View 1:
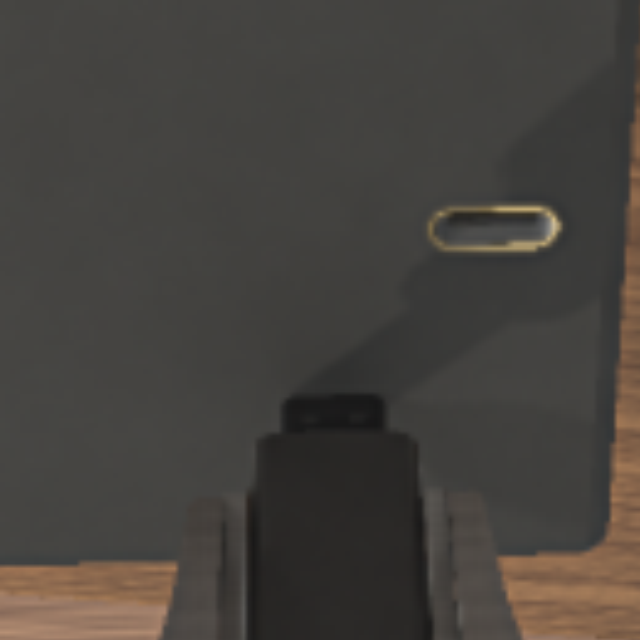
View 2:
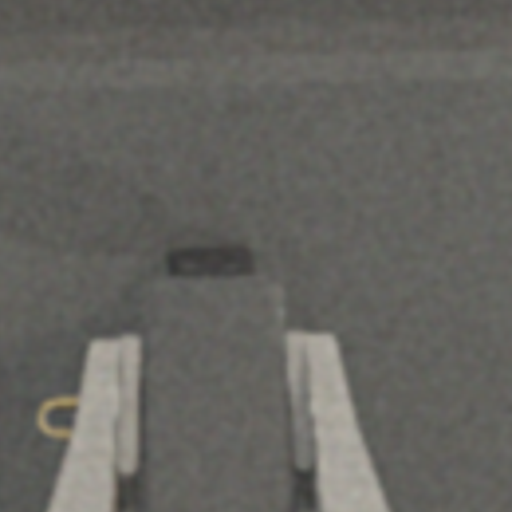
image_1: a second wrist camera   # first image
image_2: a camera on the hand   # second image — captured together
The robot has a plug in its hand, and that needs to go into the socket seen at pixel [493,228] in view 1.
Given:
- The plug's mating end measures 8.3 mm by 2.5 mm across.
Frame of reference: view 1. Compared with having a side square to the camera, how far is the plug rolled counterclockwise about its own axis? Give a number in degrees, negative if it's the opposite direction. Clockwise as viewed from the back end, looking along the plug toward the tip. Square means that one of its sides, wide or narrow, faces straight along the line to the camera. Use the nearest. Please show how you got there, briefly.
Across its tip, its midline runs from [281, 407] to [385, 404]
Square to the camera, that would run from [281, 407] to [385, 404]
So it's rolled about 0°
Answer: 0
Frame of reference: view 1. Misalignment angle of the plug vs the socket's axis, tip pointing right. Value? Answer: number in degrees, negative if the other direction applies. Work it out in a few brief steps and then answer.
Tip at [333, 406]
20 mm back along its center line: [337, 575]
If it were straight, that would be at [336, 599]
The difference has a component of 2.9 px right
At about 13.88 px/mm, that's 2.9 / 13.88 = 0.2 mm
Its back end leans asin(0.2 / 20) = 1° that way, so its tip points left
Answer: -1
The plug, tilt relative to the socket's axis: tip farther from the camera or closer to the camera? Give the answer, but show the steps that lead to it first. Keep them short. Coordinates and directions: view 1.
If it were straight, the plug would be seen about 44° from end-on
It's seen about 37° from end-on
Its back end leans 44 - 37 = 7° closer to the camera, so its tip points farther from the camera
Answer: Farther
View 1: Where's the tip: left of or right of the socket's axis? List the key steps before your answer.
Tip at [333, 406], socket at [493, 228]
Gap along the axis ≈ 0.3 mm
Pushed straight in, it lands at [333, 403]
Its miss has a component of 169.6 px left
Scale that way ≈ 12.99 px/mm
Offset = 169.6 / 12.99 = 13.1 mm
Answer: Left
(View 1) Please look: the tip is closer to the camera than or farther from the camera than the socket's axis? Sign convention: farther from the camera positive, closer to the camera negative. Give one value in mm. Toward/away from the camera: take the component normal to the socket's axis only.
17.0
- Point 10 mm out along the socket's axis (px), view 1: [502, 317]
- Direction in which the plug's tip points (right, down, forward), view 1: [-0.01, -0.46, 0.89]
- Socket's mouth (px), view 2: [88, 416]
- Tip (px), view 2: [210, 256]
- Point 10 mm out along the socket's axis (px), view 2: [84, 478]
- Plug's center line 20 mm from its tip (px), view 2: [214, 396]
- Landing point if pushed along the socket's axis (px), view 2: [210, 255]
